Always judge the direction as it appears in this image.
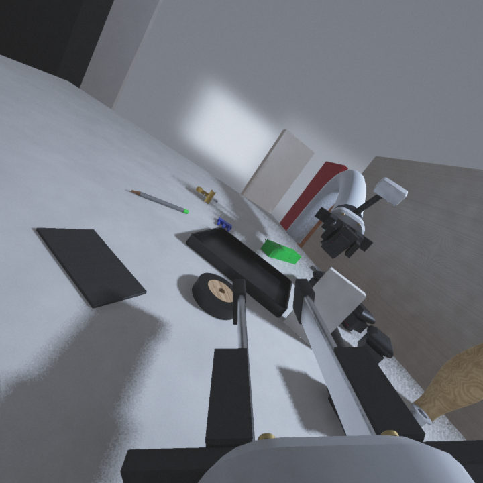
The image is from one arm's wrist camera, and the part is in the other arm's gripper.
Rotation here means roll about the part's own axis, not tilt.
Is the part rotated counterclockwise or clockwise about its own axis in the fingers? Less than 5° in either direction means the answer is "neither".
Clockwise
